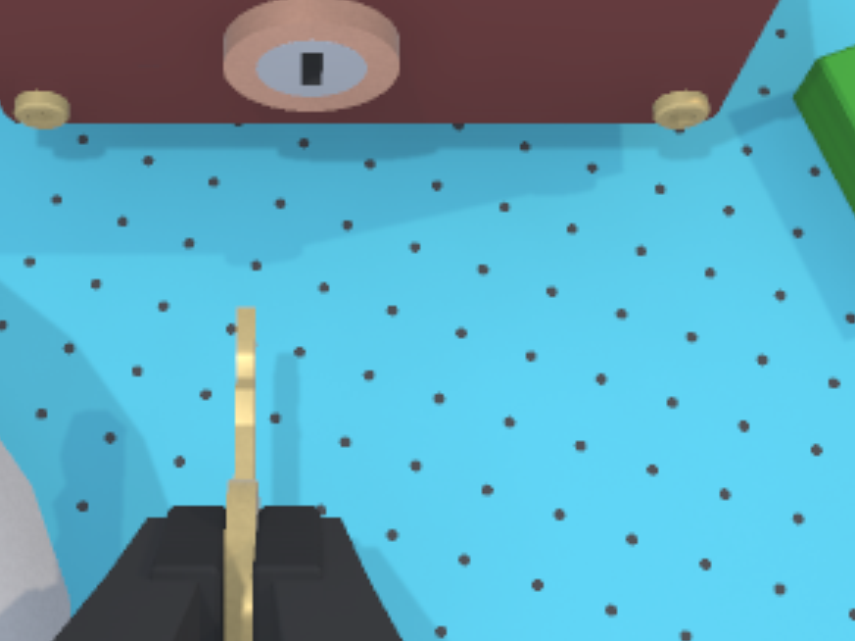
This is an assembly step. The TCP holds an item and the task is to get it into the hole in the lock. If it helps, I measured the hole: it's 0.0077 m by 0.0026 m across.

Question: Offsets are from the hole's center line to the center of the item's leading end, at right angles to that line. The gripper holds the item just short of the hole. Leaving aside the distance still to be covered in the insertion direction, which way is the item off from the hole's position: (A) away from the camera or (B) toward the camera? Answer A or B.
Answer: A

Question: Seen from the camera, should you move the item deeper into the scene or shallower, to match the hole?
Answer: Shallower

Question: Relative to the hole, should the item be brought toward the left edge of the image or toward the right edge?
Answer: It should be brought toward the right edge.

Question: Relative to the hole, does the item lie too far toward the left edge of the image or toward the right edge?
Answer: It lies too far toward the left edge.

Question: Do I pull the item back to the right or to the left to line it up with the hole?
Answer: right
